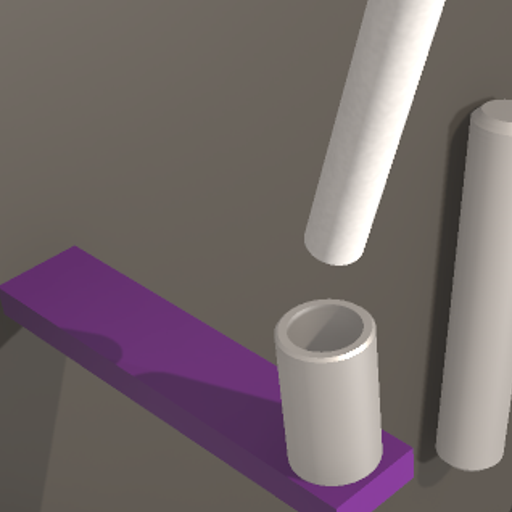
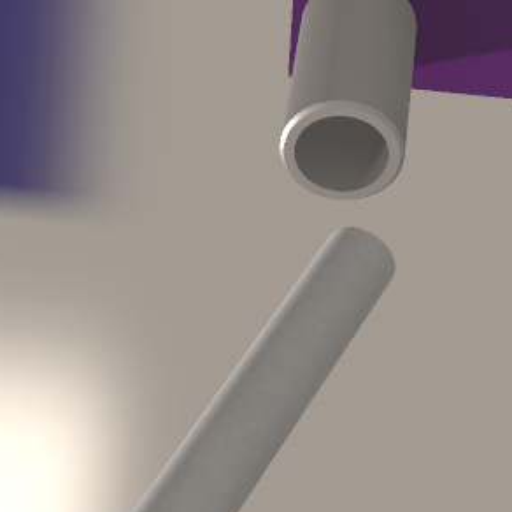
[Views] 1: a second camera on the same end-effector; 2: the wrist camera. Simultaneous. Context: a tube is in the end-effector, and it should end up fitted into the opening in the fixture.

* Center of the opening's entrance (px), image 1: (324, 327)
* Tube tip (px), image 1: (334, 241)
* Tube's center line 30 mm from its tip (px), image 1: (392, 47)
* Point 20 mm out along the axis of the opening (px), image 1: (312, 182)
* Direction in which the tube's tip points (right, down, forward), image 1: [-0.27, 0.61, 0.75]
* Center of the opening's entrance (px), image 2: (341, 154)
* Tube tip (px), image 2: (360, 257)
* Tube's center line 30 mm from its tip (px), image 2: (207, 480)
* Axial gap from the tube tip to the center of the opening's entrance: 8.1 mm
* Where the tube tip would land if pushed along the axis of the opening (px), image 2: (367, 199)
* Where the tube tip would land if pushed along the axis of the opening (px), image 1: (338, 297)
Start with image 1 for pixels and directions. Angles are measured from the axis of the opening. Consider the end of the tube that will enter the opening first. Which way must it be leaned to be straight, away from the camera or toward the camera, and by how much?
Toward the camera, 15°
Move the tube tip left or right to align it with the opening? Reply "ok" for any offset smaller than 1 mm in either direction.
Left
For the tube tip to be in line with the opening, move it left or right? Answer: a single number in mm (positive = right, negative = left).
-1.8
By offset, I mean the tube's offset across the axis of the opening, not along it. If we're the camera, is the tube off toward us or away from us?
away from us
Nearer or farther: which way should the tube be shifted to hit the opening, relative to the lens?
Nearer
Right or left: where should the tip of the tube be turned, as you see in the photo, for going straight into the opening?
right
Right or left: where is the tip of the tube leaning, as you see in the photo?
left
